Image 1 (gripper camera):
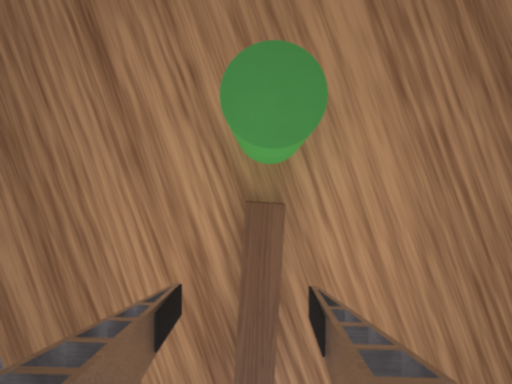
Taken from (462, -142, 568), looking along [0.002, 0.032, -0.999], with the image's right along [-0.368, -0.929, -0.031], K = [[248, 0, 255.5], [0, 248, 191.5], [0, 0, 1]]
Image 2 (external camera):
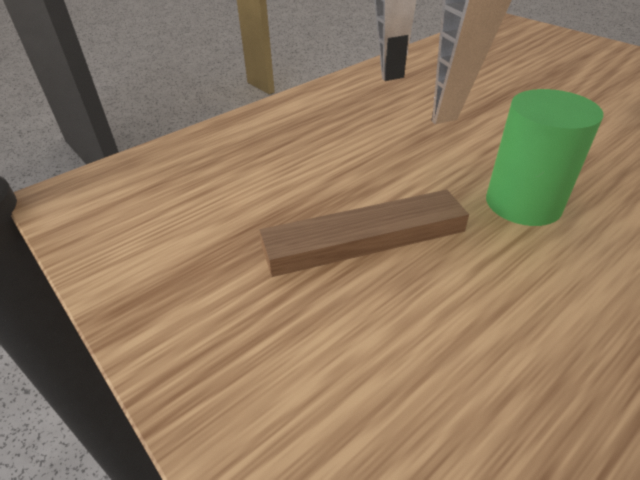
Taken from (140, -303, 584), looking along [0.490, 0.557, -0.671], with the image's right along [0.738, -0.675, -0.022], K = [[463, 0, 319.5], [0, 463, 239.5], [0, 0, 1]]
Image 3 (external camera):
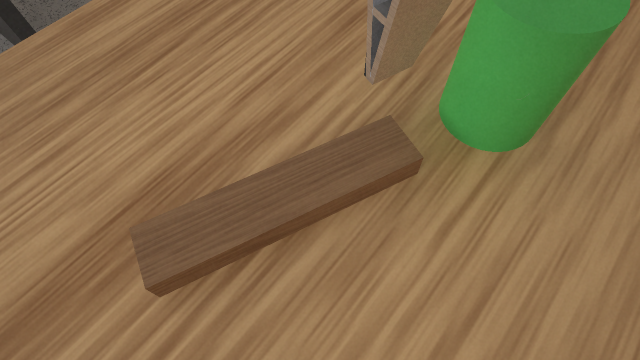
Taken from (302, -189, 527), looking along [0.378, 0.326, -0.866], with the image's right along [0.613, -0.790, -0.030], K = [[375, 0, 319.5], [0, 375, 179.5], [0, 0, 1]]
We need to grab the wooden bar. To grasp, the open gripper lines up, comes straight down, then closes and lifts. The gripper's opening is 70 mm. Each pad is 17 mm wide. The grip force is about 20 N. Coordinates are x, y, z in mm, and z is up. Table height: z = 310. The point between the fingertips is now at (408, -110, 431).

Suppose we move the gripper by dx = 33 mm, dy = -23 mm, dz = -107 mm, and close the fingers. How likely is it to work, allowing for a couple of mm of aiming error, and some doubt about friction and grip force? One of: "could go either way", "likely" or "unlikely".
likely
